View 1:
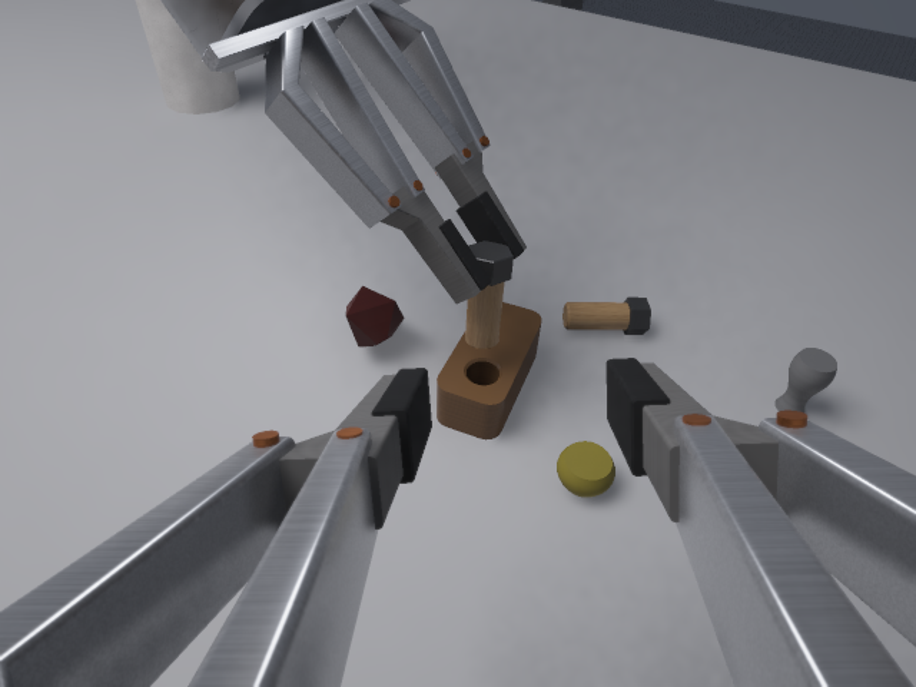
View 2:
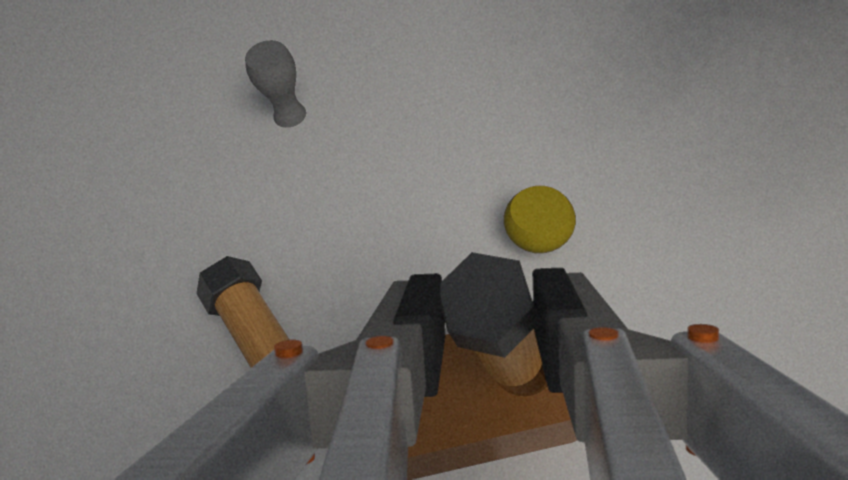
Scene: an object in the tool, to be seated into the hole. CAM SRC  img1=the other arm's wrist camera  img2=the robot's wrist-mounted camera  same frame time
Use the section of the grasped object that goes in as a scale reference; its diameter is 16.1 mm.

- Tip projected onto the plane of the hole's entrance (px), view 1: [479, 364]
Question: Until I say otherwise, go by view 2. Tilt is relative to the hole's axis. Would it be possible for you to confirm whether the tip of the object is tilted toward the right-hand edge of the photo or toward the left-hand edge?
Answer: It is tilted toward the right-hand edge.
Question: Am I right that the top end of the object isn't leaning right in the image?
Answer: Yes
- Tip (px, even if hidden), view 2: [513, 358]
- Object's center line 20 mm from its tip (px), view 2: [502, 335]
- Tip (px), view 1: [481, 341]
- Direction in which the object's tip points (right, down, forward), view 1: [-0.05, 0.83, 0.55]
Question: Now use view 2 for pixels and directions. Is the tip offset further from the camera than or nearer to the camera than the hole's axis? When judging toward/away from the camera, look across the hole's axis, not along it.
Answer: Nearer
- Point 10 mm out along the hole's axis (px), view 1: [484, 356]
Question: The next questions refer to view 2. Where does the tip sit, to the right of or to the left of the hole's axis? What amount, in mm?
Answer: Left, 2.7 mm
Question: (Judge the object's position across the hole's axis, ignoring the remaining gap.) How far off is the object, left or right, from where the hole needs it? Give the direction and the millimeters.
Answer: 2.7 mm left
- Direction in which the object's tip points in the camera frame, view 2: [0.25, 0.44, 0.86]
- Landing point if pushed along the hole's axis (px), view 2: [513, 378]
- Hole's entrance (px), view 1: [483, 371]
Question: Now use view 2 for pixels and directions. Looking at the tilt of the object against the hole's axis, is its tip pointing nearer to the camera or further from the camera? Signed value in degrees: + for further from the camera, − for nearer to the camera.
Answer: 5.5
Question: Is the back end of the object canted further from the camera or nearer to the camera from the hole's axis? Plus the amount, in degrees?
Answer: Nearer, 5.5 degrees
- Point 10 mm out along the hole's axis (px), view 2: [523, 352]
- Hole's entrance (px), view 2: [522, 365]
